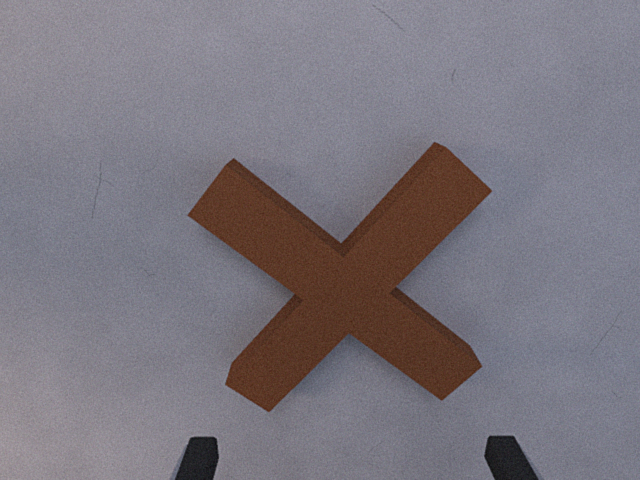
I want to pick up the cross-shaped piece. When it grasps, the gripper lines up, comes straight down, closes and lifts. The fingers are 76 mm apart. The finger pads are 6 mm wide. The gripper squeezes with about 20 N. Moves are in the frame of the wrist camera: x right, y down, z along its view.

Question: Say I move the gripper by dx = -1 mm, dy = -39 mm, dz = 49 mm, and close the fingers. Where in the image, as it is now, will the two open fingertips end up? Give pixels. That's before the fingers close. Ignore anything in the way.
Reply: (245, 287) and (431, 287)

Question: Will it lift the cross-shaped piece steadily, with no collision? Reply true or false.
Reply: true
